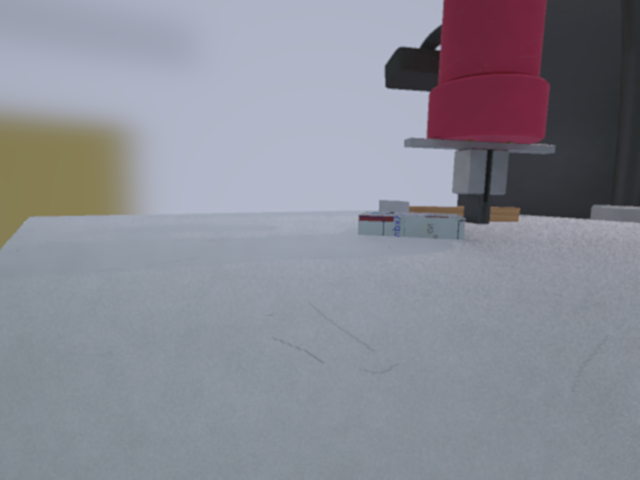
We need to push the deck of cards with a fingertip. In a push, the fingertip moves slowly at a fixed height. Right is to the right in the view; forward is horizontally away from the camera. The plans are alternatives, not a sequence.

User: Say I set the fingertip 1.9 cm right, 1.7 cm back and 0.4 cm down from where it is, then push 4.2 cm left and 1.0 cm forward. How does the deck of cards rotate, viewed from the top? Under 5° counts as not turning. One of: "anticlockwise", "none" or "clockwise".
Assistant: clockwise

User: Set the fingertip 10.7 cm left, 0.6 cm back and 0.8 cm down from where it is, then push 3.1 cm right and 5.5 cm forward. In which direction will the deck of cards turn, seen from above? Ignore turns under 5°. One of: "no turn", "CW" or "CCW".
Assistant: CW

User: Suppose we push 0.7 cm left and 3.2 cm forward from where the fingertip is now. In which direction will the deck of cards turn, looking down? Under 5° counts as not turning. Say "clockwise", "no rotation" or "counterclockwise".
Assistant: counterclockwise
